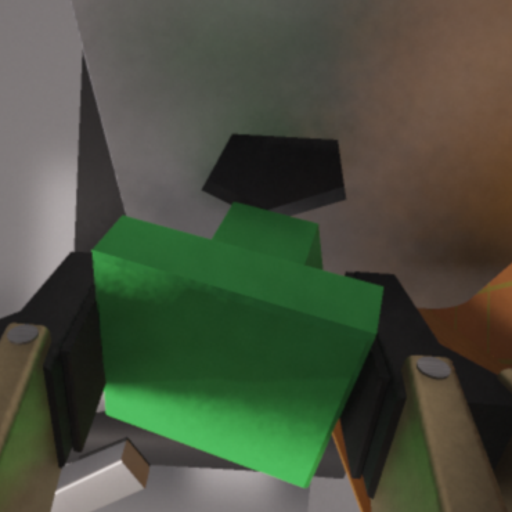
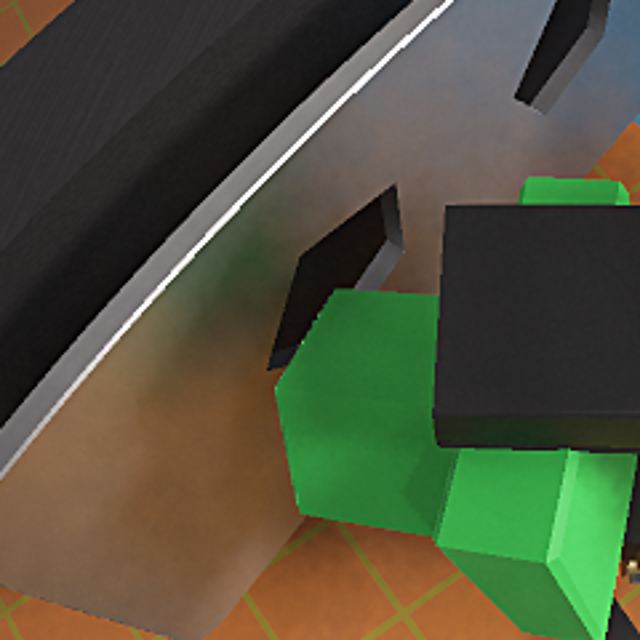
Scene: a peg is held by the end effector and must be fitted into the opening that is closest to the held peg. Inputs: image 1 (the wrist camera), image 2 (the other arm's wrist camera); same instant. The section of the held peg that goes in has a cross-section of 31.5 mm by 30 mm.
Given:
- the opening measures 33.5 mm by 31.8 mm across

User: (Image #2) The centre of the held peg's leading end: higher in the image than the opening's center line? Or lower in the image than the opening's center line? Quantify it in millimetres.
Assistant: lower, 16 mm
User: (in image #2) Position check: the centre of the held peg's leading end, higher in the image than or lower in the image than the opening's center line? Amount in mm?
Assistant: lower, 16 mm
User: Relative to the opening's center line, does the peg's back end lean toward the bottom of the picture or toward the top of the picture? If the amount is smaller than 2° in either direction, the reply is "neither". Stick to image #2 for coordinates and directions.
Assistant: up
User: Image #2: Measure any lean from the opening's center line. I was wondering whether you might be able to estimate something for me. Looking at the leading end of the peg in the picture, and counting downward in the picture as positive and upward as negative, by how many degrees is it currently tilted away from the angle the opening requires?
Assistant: +27°
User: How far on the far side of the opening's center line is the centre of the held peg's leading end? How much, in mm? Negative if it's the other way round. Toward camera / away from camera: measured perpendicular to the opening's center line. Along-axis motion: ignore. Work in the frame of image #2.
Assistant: -4
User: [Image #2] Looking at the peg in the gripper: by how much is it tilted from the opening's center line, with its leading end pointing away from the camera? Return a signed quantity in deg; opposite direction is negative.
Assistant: +10
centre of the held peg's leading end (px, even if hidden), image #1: [267, 256]
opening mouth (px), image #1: [275, 180]
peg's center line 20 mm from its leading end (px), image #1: [243, 309]
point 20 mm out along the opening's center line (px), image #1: [273, 260]
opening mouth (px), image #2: [342, 284]
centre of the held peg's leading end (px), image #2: [326, 403]
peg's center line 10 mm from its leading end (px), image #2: [389, 411]
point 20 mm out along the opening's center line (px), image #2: [447, 356]
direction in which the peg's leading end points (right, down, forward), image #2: [-0.95, -0.10, 0.30]
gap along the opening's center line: 10 mm
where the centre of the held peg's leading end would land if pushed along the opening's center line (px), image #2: [272, 364]
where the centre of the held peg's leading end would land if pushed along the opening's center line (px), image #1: [268, 219]
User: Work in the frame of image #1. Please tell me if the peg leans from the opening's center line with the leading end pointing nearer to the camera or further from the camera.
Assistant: further
